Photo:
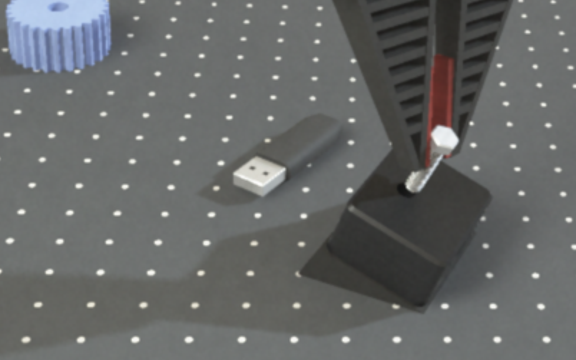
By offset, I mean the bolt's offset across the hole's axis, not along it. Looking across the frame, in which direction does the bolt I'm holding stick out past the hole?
To the right.

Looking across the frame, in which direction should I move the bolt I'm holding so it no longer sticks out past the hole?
To the left.

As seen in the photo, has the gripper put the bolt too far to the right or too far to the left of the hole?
It has put it too far to the right.

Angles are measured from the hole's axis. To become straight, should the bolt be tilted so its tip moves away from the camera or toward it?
It should be tilted so its tip moves toward the camera.

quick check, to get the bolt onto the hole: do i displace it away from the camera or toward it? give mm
toward the camera, 3 mm

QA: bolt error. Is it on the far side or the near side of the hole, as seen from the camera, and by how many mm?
Far side, 3 mm

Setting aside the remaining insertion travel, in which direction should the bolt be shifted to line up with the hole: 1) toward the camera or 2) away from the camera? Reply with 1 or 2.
1

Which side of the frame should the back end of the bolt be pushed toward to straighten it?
Left

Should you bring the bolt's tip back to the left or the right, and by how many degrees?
The right, 4°

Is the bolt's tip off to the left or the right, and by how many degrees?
The left, 4°
